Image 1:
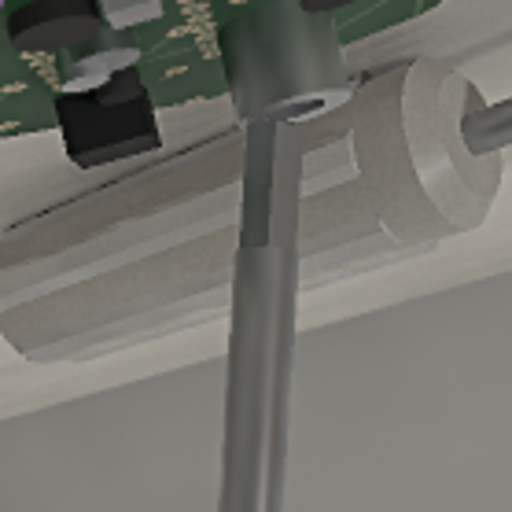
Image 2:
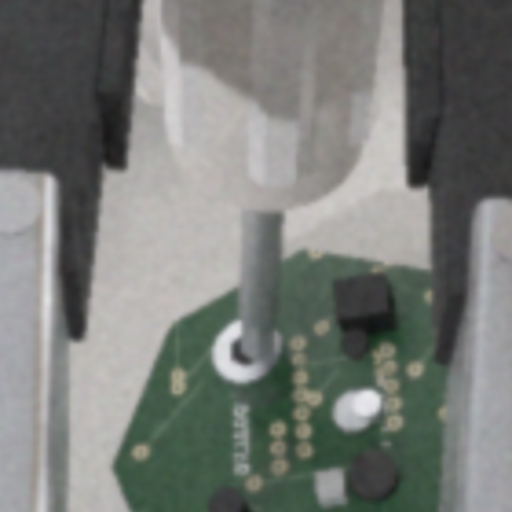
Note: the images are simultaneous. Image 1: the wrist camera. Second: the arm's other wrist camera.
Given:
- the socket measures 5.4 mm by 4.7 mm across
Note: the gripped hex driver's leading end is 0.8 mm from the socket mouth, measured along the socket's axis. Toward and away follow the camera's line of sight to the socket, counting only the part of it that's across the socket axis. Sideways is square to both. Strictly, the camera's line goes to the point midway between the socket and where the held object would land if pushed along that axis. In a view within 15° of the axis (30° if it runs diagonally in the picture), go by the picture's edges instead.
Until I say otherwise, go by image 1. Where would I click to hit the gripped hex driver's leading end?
x=275, y=127
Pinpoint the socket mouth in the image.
x=294, y=110
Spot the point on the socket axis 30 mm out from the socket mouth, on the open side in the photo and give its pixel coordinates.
x=386, y=481
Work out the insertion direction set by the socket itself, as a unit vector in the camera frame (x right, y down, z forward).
[-0.25, -0.97, -0.06]
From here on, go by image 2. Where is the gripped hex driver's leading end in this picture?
x=257, y=344
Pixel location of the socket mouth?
x=246, y=349
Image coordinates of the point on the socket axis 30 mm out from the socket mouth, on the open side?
x=174, y=217
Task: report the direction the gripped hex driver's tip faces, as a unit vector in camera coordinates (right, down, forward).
[0.03, 0.66, 0.75]
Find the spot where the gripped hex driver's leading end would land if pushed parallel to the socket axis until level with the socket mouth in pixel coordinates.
x=259, y=348
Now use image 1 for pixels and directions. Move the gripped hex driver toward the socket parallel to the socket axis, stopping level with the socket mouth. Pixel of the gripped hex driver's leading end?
x=273, y=116
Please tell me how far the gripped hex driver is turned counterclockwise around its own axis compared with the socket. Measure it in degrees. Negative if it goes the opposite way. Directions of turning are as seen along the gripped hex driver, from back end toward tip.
-5
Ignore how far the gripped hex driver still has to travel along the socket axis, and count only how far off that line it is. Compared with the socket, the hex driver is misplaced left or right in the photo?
Left
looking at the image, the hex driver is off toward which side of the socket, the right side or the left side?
the left side
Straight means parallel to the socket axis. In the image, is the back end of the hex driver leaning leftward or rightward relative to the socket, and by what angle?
Leftward, 17°
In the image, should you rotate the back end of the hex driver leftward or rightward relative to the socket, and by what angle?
Rightward, 17°
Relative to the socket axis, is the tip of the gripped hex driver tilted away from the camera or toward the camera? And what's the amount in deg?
away, 8°
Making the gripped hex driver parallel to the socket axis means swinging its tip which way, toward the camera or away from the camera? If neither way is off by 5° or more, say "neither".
toward
